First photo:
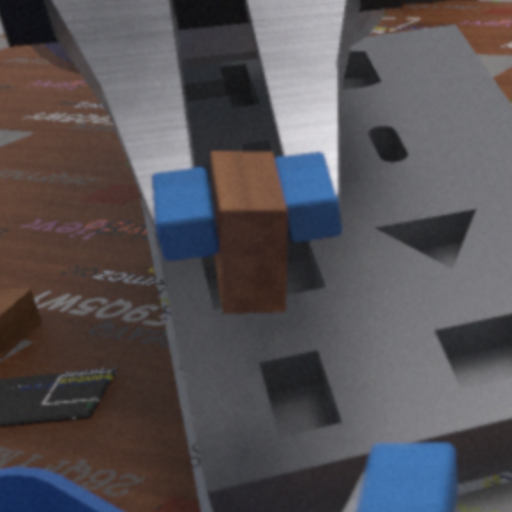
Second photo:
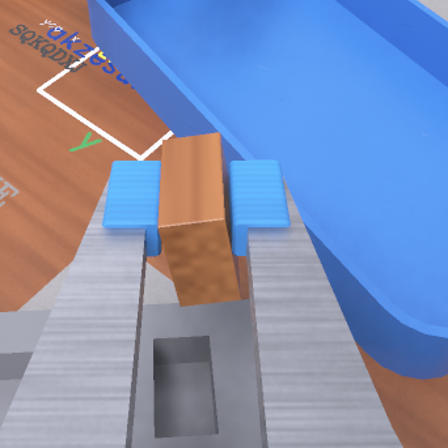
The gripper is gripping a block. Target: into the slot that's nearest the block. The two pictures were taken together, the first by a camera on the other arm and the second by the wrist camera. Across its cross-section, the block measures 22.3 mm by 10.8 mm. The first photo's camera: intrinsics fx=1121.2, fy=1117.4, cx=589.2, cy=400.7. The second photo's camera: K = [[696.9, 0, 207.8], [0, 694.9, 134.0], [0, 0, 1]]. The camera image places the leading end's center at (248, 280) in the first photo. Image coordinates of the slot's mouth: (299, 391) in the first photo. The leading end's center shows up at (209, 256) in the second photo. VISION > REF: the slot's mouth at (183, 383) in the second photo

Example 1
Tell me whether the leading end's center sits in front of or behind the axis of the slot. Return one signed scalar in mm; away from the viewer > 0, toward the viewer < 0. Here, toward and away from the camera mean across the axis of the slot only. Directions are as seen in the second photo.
4.1
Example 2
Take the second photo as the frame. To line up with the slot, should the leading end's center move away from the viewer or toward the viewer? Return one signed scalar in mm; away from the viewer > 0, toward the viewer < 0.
-4.1
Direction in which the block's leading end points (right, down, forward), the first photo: [-0.17, 0.79, 0.58]
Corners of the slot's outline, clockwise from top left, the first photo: (258, 362), (317, 349), (342, 422), (279, 437)
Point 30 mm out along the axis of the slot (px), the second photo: (182, 282)
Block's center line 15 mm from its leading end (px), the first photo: (248, 208)
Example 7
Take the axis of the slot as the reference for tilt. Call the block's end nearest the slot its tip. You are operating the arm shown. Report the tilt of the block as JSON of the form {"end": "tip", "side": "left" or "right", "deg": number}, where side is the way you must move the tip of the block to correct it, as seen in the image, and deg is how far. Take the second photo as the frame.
{"end": "tip", "side": "left", "deg": 9.5}
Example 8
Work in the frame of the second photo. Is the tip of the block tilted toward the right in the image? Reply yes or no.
yes
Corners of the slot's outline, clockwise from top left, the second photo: (153, 338), (209, 335), (218, 434), (154, 438)
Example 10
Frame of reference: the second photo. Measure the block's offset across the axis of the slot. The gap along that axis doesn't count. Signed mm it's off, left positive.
-5.1 mm
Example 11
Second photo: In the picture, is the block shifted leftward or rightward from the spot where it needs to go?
It's shifted rightward.
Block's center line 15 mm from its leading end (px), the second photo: (196, 199)
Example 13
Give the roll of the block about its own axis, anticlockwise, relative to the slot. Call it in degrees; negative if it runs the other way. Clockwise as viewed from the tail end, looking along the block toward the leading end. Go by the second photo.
-3.6
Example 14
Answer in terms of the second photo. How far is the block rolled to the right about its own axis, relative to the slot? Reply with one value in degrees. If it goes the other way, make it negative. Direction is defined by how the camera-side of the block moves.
-3.6
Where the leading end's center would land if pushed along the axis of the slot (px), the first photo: (276, 409)
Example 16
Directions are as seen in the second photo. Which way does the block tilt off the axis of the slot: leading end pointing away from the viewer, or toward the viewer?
Away
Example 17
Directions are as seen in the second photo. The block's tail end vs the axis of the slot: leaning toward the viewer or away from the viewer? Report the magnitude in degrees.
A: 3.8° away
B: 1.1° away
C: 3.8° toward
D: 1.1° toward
C
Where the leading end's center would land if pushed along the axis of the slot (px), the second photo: (208, 366)
